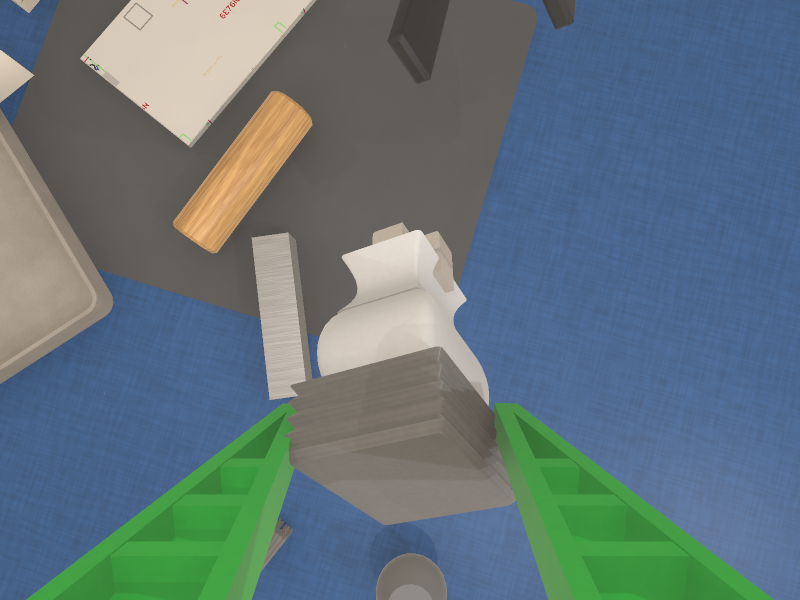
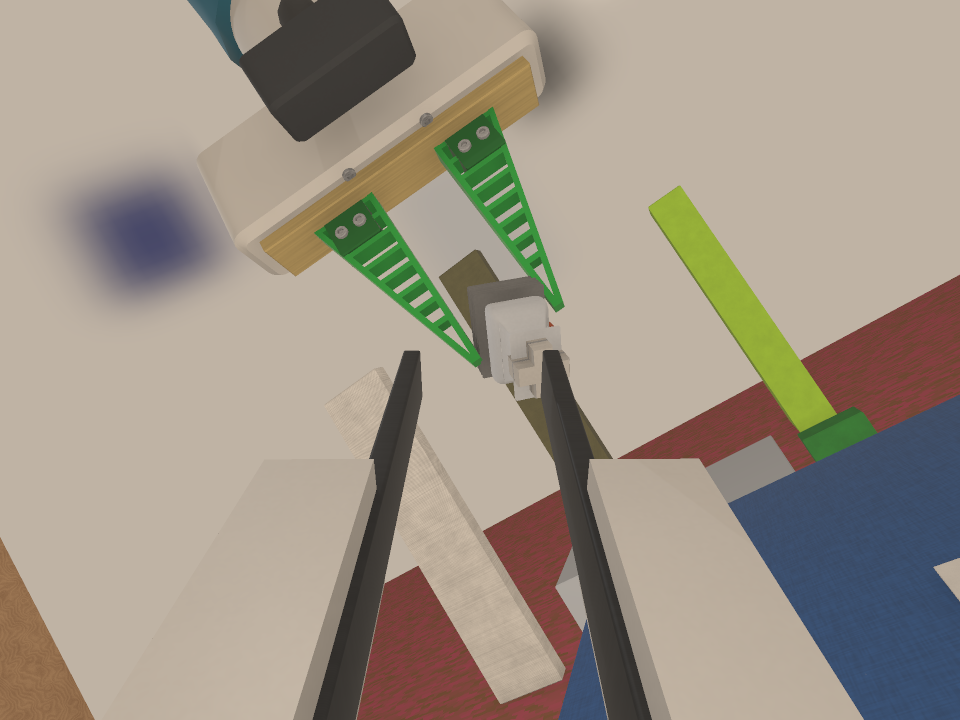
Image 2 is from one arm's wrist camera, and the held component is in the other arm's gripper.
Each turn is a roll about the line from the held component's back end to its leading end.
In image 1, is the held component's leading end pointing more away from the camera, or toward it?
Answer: Away

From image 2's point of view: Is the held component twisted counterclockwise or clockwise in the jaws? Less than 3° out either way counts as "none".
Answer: Clockwise
